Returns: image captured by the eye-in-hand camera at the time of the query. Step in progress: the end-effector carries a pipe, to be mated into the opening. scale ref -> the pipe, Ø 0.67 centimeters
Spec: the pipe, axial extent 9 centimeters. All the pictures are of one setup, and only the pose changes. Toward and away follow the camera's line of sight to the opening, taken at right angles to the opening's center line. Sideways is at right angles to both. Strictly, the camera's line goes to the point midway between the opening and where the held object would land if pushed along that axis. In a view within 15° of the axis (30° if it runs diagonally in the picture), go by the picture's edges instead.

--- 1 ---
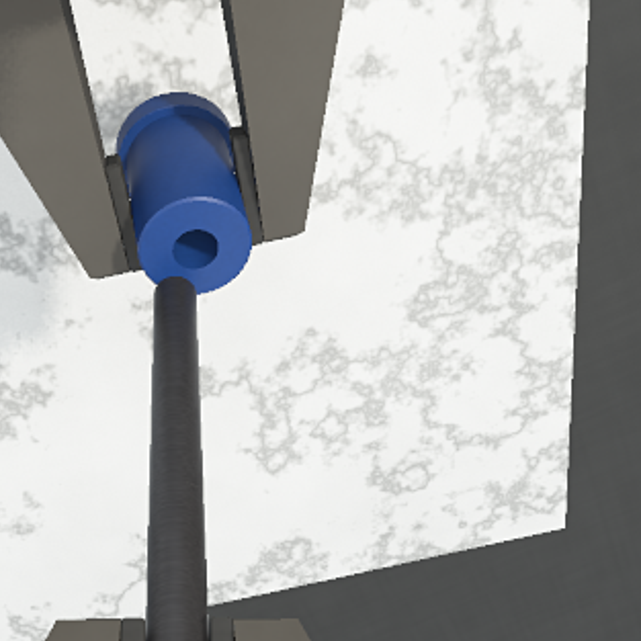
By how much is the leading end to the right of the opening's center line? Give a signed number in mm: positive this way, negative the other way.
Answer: -4.4
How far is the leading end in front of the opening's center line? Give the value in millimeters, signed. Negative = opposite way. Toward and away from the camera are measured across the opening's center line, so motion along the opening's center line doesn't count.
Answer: -6.7
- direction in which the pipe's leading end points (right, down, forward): [0.00, -0.67, 0.74]

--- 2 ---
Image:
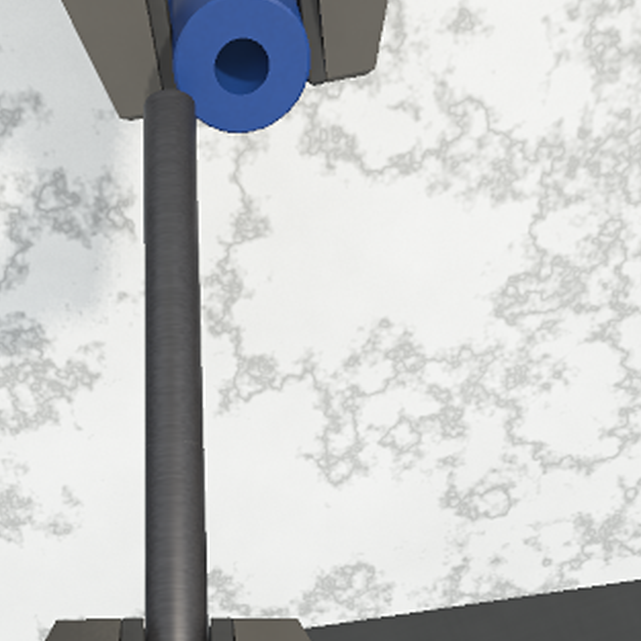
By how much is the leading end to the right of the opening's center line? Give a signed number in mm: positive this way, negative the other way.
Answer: -9.6
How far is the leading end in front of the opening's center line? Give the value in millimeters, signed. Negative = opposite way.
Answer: -2.9
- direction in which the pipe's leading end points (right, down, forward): [-0.01, -0.94, 0.33]

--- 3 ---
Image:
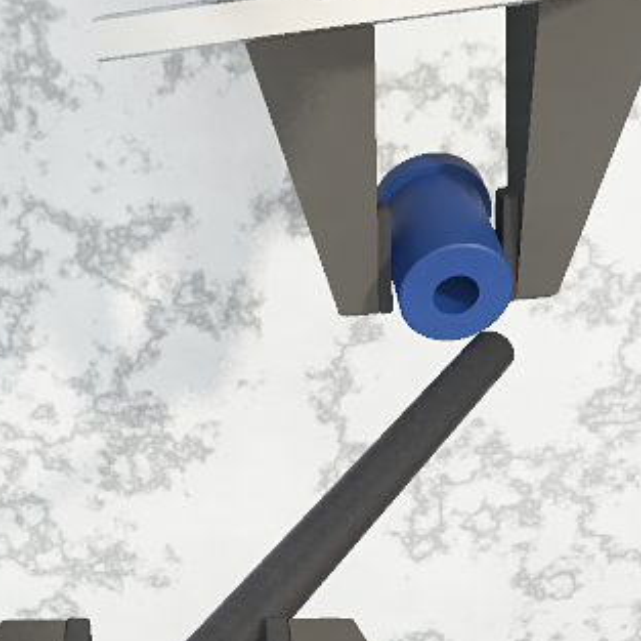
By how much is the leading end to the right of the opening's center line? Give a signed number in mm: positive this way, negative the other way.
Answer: 2.3
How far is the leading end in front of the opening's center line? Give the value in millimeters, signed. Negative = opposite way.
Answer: -2.5
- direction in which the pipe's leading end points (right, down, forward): [0.60, -0.52, 0.61]

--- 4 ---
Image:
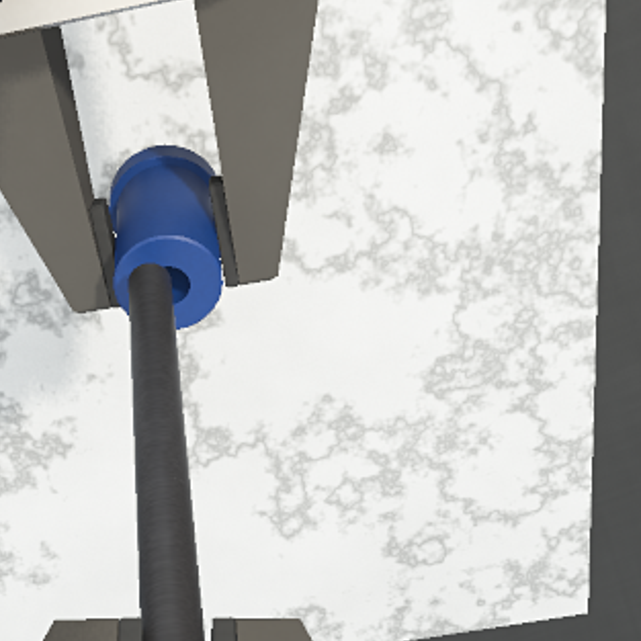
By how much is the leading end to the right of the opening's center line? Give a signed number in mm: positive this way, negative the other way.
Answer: -2.9
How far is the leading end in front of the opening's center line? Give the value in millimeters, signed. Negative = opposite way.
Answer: 3.3
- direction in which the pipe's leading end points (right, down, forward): [-0.05, -0.70, 0.72]

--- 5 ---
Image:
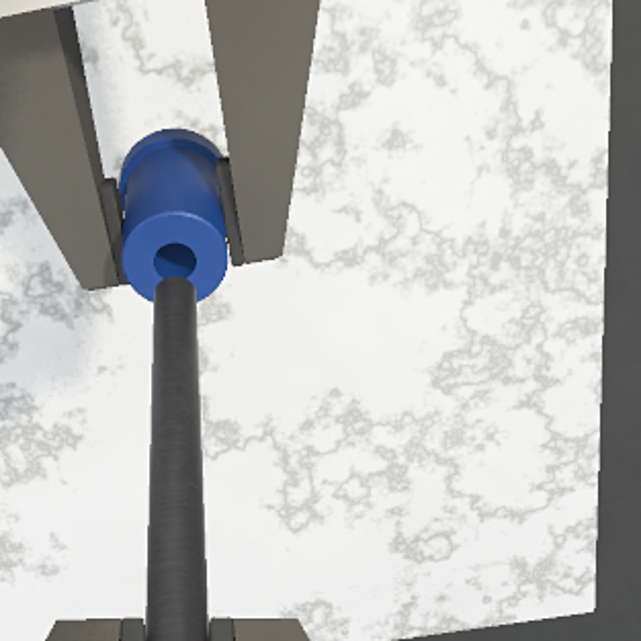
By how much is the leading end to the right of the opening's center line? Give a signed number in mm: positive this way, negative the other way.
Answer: 0.0
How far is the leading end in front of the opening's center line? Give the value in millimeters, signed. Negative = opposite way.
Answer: 0.0
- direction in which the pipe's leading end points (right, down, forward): [0.00, -0.67, 0.74]

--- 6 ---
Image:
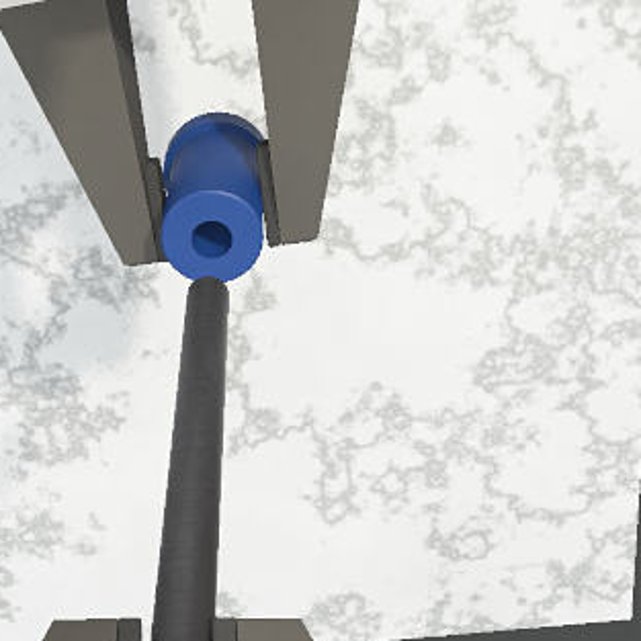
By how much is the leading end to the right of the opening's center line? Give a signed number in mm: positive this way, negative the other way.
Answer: 0.1
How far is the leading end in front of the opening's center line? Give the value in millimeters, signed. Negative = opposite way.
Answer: 0.0
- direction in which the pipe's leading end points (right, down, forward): [0.07, -0.67, 0.74]

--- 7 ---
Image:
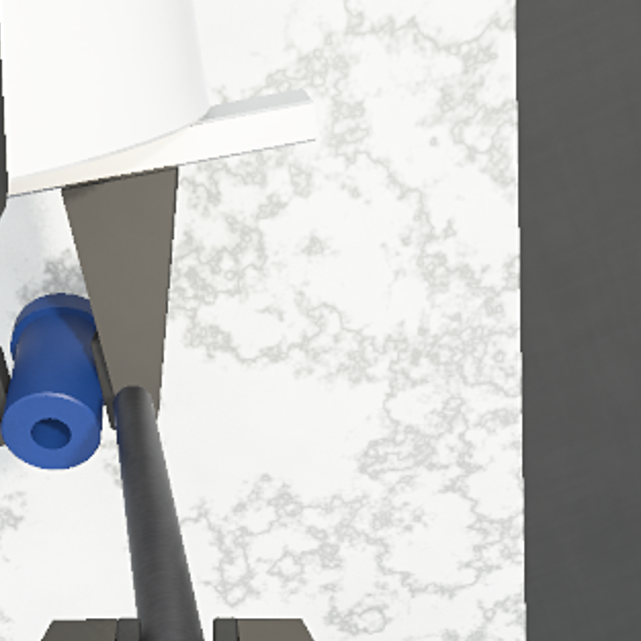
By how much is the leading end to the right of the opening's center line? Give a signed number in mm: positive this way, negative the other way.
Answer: 13.4
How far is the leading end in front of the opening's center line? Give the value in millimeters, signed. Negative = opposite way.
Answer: 10.1
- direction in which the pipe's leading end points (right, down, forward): [-0.09, -0.43, 0.90]
